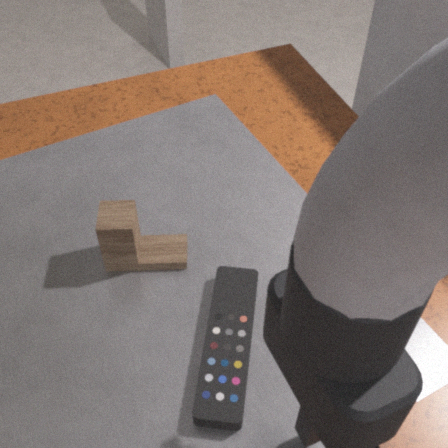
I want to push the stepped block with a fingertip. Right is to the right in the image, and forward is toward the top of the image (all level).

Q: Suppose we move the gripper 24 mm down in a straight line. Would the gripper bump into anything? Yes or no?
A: Yes
